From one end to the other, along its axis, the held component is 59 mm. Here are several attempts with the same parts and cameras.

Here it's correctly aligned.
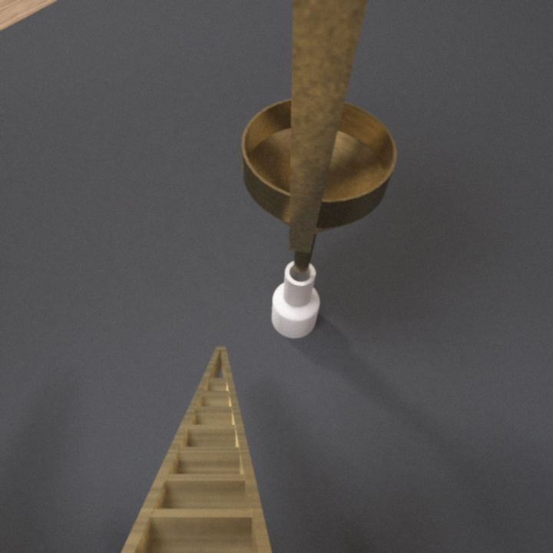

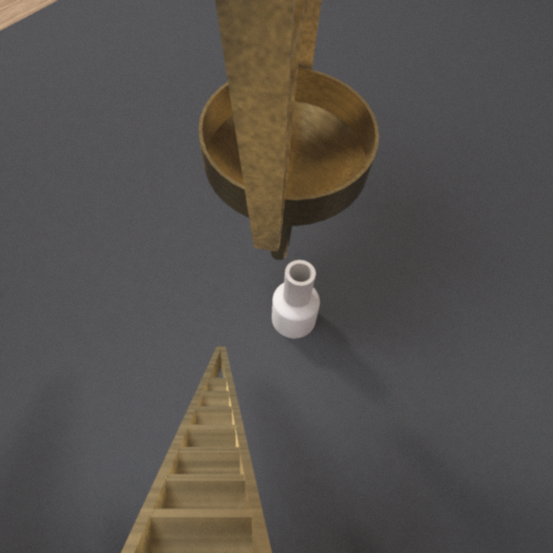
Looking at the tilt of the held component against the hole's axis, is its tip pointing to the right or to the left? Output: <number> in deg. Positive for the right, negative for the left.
-1
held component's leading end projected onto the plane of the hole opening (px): x=277, y=279
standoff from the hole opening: 1.75 cm

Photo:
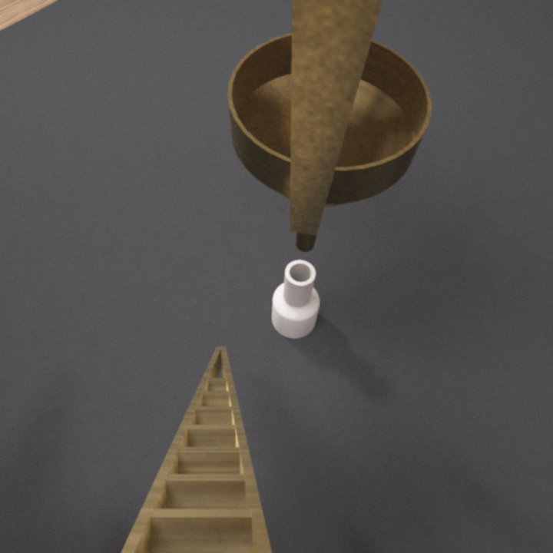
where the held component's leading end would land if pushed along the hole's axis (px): x=298, y=289
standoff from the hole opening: 2.90 cm

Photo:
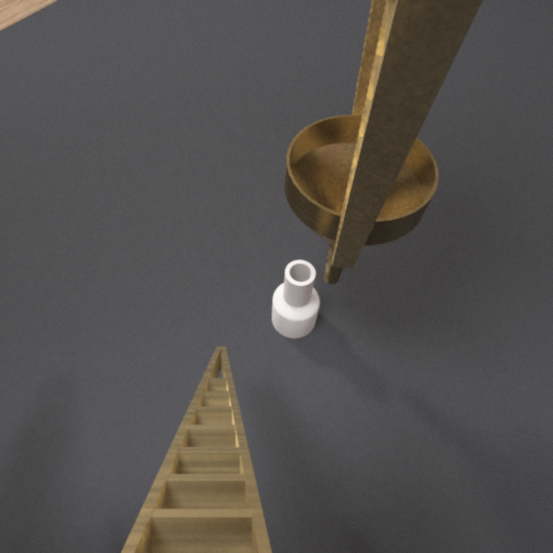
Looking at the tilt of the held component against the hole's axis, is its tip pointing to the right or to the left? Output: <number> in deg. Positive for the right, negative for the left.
0
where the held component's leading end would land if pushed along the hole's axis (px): x=331, y=278
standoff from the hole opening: 0.06 cm

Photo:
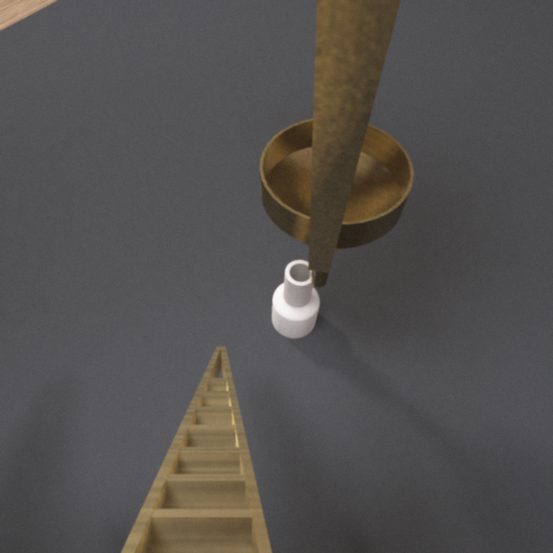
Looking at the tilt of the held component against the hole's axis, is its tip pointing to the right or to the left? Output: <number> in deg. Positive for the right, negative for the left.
2
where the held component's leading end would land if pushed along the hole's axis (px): x=318, y=281
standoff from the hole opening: 0.05 cm

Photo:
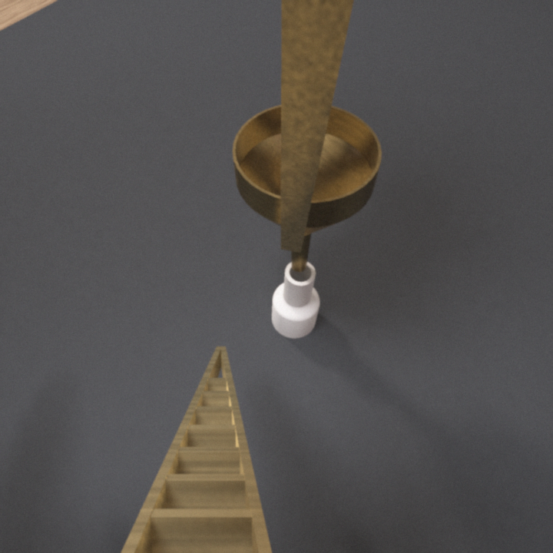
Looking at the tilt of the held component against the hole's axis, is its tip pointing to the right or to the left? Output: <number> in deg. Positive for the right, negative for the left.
2
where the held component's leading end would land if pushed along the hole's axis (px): x=298, y=266
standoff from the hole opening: 0.05 cm

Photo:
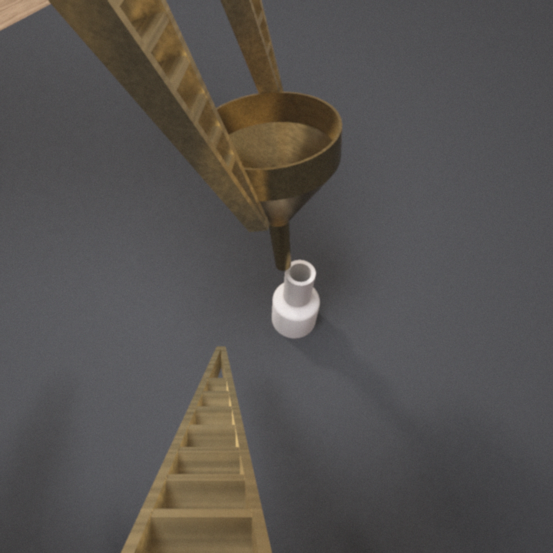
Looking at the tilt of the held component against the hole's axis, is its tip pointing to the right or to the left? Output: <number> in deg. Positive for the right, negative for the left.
8
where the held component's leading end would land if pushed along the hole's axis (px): x=282, y=270
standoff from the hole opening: 0.35 cm

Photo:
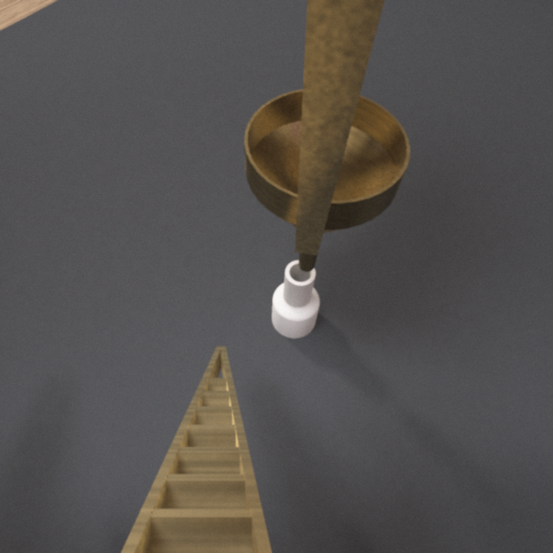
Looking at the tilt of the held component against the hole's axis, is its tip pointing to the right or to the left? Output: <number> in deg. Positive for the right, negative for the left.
0
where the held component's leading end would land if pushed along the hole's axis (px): x=304, y=279
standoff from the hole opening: 1.01 cm
